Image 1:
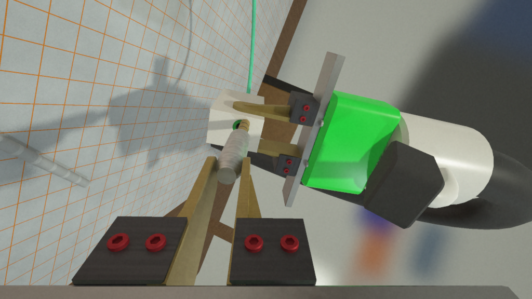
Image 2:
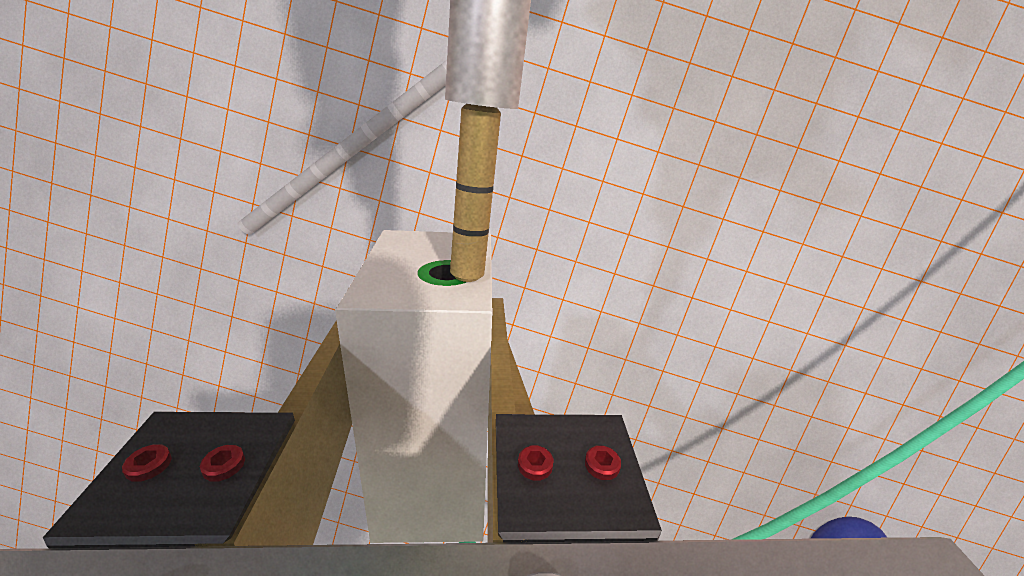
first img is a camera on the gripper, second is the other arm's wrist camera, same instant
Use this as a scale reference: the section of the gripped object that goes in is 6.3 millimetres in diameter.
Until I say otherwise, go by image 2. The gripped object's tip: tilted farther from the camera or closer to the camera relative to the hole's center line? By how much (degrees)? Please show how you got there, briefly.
If it were straight, the gripped object would be seen about 64° from end-on
It's seen about 66° from end-on
Its tail end leans 66 - 64 = 2° farther from the camera, so its tip points closer to the camera
So: Closer, 2°

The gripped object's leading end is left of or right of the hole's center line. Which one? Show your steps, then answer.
Tip at x=466, y=276, hole at x=447, y=272
Gap along the axis ≈ 0.3 mm
Pushed straight in, it lands at x=466, y=278
Its miss has a component of 19.6 px right
Scale that way ≈ 5.34 px/mm
Offset = 19.6 / 5.34 = 3.7 mm
So: Right

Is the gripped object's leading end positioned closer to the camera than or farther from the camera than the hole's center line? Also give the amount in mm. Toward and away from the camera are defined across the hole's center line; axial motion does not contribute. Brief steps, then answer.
Image 2: tip at x=466, y=276, hole at x=447, y=272
Image 1: tip at x=245, y=123, hole at x=240, y=127
Let g be the gap along the axis, d the offset away from image 2's camera, and s the offset to the right in image 2
s ≈ 3.7 mm
In image 2 it looks -0.9 mm out along the axis: 0.9 g + 0.43 d - 0.01 s = -0.9
In image 1 it looks 2.3 mm across the axis (right is positive): -1.0 d - 0.1 s = 2.3
Solving: g = 0.3 mm, d = -2.7 mm
So: Closer, 2.7 mm
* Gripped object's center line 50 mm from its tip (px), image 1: x=234, y=153
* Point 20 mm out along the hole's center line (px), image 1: x=237, y=140
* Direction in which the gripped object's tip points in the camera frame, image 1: [0.02, -0.39, 0.92]
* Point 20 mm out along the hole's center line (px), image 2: x=445, y=166
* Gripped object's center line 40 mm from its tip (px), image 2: x=488, y=31
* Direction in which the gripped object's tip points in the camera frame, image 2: [-0.12, 0.90, 0.41]
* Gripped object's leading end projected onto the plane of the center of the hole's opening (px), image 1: x=245, y=123
